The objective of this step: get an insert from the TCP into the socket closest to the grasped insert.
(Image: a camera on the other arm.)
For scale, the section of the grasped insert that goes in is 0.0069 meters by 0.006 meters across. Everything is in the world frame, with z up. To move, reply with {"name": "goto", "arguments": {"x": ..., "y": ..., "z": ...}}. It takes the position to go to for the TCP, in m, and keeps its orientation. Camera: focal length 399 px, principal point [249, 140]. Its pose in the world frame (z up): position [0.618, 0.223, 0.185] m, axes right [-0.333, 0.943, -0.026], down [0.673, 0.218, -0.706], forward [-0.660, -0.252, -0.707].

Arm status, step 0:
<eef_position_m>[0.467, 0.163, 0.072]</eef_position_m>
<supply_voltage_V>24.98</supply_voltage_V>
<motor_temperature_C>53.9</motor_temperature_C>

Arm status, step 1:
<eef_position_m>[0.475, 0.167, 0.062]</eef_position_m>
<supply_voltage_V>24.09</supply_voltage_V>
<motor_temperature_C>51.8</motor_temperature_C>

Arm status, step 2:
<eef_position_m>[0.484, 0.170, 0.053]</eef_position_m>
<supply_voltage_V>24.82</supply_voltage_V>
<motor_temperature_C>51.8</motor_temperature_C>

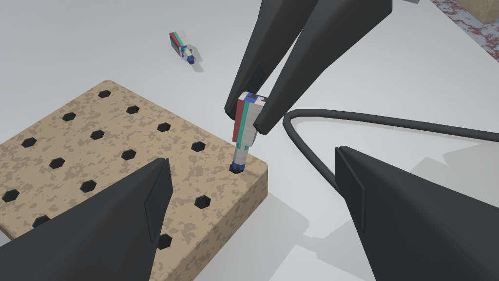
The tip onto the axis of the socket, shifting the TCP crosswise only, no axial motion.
{"name": "goto", "arguments": {"x": 0.482, "y": 0.168, "z": 0.053}}

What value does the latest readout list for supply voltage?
24.82 V

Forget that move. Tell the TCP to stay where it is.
{"name": "goto", "arguments": {"x": 0.484, "y": 0.170, "z": 0.053}}
